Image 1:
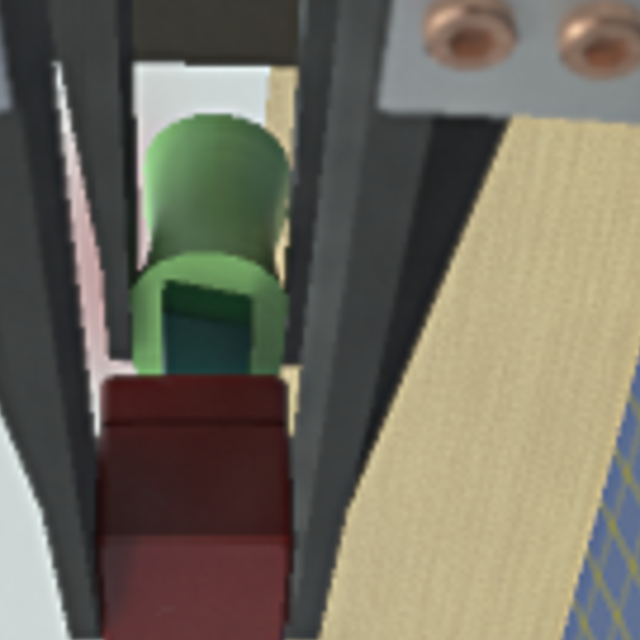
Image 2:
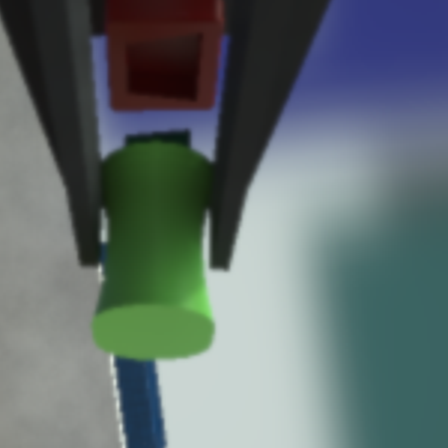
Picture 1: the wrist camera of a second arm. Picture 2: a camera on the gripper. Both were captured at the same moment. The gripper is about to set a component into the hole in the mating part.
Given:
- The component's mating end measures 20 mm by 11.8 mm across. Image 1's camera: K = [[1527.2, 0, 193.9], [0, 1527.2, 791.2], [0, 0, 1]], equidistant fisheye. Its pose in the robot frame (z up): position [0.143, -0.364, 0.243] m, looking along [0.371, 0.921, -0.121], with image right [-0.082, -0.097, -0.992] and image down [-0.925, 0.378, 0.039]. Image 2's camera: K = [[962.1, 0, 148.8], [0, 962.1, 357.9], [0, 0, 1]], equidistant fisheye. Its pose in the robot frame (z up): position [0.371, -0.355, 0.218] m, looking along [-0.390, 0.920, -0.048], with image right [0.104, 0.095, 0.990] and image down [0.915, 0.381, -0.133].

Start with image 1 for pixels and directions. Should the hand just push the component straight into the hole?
Not yet. Swing the component's tail end 3° to the left, pivoting on its leading end. Move the component 0.002 m to the left and 0.003 m toward the viewer. Then guide it straight in.
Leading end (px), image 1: [206, 366]
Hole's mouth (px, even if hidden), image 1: [194, 454]
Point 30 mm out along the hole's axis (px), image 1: [194, 283]
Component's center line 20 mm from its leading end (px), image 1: [212, 263]
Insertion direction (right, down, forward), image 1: [0.00, 0.90, -0.44]
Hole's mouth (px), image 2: [163, 69]
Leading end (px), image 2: [157, 154]
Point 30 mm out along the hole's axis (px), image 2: [167, 204]
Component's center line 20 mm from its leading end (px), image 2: [155, 251]
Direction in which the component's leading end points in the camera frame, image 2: [0.02, -0.95, 0.30]
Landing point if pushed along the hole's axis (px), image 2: [154, 78]
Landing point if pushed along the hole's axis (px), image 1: [207, 470]
